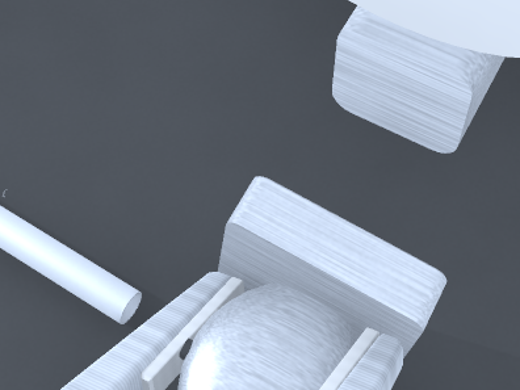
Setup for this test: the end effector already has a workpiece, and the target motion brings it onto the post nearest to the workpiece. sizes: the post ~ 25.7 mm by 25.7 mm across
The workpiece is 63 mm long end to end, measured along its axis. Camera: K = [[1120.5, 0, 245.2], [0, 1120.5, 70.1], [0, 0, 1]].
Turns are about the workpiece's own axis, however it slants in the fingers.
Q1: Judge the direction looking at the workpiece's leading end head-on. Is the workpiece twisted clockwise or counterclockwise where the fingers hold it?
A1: counterclockwise

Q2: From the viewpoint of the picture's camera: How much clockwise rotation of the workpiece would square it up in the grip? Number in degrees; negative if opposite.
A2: -24
